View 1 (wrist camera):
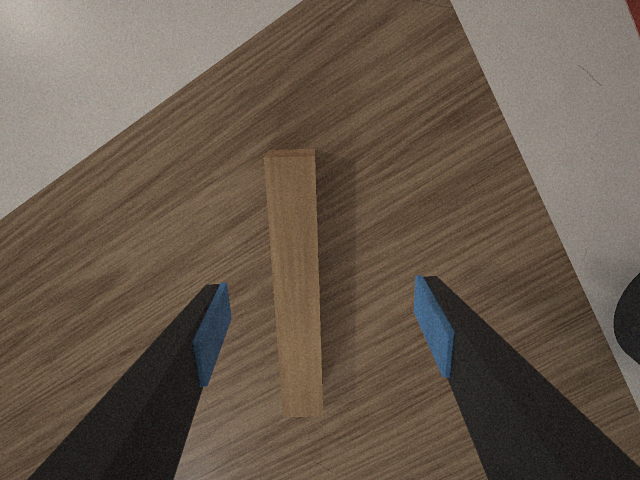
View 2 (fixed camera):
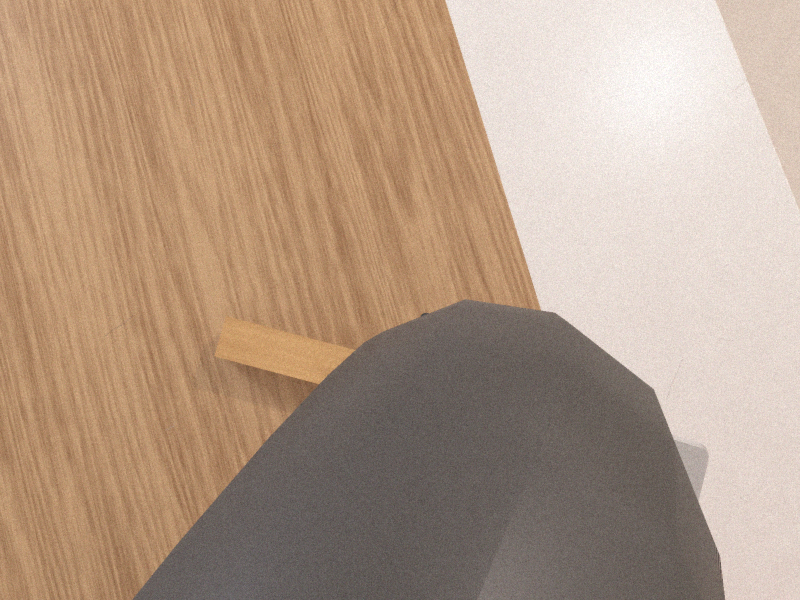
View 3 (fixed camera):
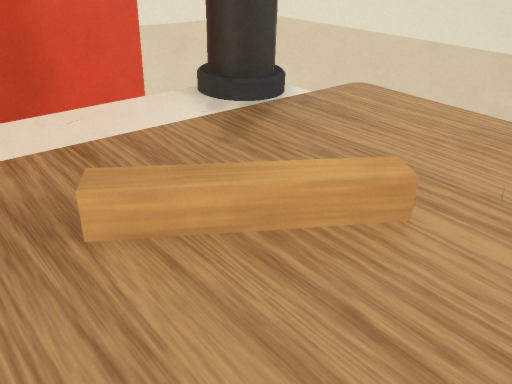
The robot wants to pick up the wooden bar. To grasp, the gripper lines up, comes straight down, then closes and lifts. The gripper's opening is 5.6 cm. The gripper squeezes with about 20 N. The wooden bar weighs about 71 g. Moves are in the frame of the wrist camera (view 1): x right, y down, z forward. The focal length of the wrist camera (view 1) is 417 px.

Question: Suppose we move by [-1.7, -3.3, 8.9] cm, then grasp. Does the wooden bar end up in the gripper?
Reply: No
